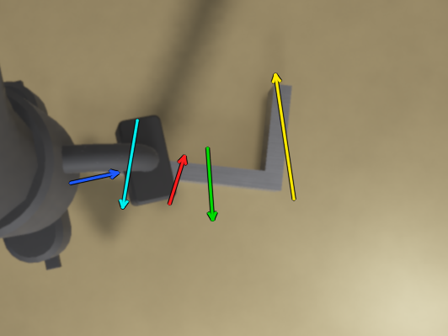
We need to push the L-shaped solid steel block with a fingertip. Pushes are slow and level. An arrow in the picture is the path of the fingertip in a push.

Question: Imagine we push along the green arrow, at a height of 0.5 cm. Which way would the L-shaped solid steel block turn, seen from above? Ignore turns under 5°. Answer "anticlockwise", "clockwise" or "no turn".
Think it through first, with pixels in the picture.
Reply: The push goes from [207, 148] to [212, 219].
In the picture, it goes mostly down.
The center of mass is at [208, 159].
The push's line passes through the center of mass.
Pushing down, through the center of mass, slides it with almost no turn.
Answer: no turn
